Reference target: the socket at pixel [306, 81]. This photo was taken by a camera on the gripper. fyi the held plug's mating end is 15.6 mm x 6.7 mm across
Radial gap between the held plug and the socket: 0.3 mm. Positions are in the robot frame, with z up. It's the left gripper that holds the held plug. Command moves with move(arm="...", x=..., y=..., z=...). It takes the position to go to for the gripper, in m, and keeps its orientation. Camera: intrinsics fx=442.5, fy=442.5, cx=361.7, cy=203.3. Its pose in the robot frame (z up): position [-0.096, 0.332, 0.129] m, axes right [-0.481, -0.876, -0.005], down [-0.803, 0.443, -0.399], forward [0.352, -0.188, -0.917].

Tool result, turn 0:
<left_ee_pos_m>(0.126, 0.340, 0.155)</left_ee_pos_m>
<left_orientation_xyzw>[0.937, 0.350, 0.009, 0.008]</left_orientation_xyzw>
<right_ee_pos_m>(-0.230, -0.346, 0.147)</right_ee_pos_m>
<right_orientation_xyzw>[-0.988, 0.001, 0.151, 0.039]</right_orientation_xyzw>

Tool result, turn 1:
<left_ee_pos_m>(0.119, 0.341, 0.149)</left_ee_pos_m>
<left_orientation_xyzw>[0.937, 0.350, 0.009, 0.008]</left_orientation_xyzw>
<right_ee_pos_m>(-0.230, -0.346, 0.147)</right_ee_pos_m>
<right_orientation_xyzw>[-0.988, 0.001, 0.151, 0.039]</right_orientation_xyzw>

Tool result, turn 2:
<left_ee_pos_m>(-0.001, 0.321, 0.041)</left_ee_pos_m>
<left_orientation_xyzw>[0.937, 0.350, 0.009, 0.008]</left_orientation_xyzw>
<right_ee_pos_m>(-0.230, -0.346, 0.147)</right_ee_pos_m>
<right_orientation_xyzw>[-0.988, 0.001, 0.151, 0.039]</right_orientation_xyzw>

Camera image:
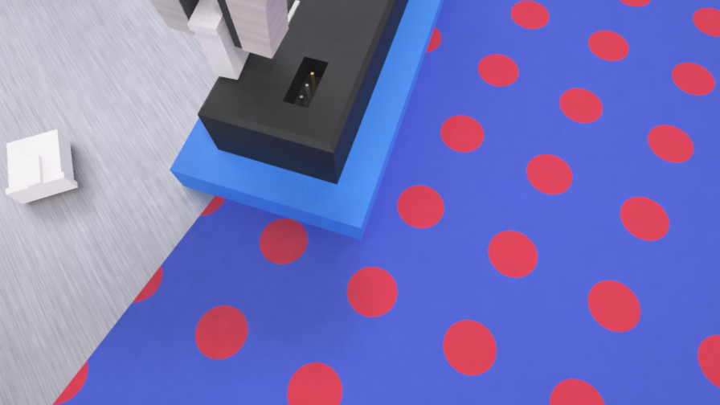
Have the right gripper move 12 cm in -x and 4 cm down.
move(arm="right", x=-0.350, y=-0.346, z=0.107)

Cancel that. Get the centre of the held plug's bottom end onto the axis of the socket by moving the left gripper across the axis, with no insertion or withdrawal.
move(arm="left", x=-0.018, y=0.307, z=0.041)
